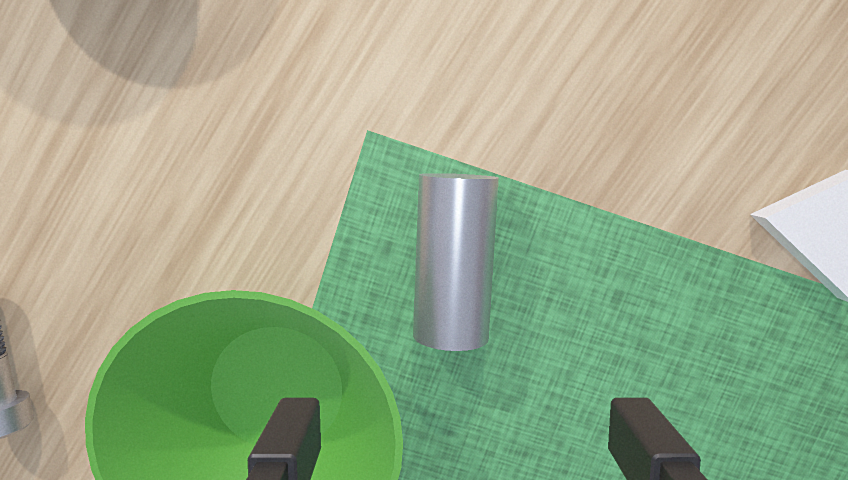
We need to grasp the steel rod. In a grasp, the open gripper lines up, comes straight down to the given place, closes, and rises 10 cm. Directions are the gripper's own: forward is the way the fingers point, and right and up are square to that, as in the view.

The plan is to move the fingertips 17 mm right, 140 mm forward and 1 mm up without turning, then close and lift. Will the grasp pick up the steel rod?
No

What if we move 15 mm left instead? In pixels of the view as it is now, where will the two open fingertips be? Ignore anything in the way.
(261, 424) and (549, 424)

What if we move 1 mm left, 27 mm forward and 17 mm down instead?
(336, 430) and (574, 430)

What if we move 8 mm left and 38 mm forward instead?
(317, 364) and (544, 364)
